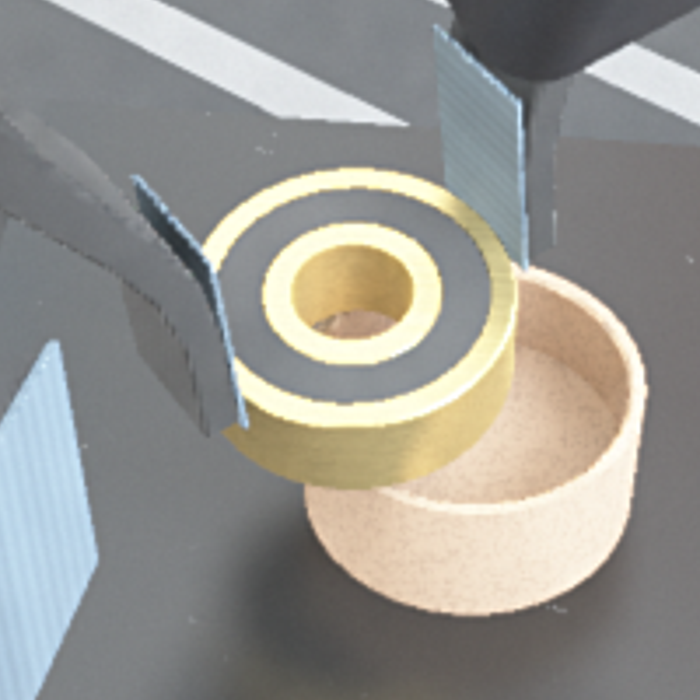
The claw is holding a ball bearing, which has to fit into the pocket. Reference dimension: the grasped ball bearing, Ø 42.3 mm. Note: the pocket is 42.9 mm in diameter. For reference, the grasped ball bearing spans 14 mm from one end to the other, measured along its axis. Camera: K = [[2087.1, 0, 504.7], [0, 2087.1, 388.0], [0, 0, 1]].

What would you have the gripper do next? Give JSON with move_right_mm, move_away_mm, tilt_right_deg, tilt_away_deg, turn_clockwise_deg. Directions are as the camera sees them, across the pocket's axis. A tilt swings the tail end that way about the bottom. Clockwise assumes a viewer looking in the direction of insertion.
{"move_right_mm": 15.8, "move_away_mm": 0.9, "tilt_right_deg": 1, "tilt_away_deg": 6, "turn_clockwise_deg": 0}
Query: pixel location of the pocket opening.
[473, 379]
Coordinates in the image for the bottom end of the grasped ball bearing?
[356, 357]
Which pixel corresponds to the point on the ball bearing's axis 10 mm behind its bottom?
[353, 311]
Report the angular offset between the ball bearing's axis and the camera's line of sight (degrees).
36.7°
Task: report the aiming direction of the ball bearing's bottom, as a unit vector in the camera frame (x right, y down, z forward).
[-0.02, 0.58, 0.81]
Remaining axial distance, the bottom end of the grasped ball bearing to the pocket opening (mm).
4.8 mm
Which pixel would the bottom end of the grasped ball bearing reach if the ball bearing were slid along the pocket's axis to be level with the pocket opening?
[357, 381]
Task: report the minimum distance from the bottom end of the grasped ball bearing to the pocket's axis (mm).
15.8 mm
